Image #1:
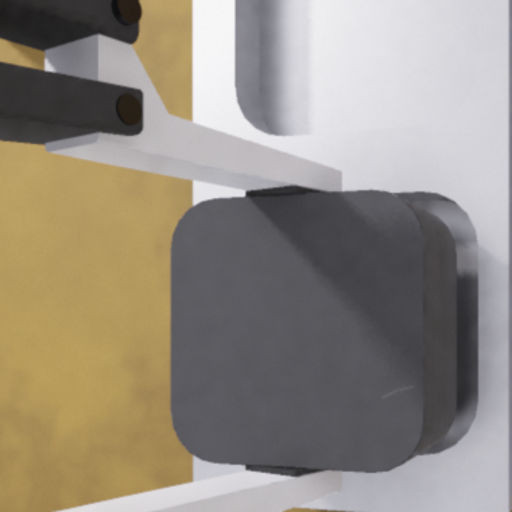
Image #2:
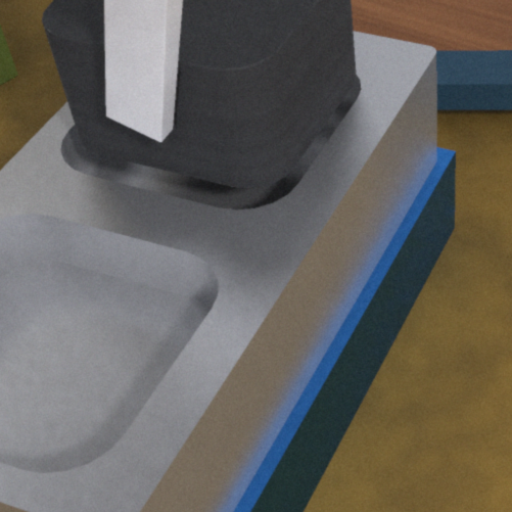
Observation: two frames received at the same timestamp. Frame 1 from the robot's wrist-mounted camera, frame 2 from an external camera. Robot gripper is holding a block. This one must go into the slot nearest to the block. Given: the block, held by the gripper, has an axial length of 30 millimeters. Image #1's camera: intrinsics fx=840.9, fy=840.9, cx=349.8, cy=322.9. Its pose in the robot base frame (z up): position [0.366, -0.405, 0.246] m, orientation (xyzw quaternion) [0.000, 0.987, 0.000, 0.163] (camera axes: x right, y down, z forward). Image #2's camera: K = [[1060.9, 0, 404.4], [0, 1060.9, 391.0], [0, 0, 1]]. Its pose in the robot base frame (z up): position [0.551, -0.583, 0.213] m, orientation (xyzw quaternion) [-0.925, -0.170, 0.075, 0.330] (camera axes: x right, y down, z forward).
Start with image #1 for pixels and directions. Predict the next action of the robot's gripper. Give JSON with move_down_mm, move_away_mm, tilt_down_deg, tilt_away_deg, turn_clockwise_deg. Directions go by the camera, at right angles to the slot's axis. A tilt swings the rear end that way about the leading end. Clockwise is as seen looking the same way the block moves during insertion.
{"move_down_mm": -1.4, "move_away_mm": -1.5, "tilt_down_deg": 0, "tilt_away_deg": 0, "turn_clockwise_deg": 0}
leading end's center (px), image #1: [341, 329]
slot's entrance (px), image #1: [350, 323]
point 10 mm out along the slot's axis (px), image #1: [336, 323]
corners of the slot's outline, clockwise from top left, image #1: [234, 200], [478, 188], [478, 458], [234, 445]
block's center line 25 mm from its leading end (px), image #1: [299, 330]
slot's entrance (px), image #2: [214, 114]
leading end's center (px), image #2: [221, 103]
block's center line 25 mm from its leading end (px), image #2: [202, 5]
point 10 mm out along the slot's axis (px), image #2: [207, 77]
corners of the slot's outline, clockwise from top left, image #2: [167, 26], [377, 69], [272, 221], [38, 162]
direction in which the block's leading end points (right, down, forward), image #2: [0.03, 0.64, 0.77]
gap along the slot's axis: 2.5 mm
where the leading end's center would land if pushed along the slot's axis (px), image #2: [222, 111]
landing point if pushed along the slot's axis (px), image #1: [344, 329]
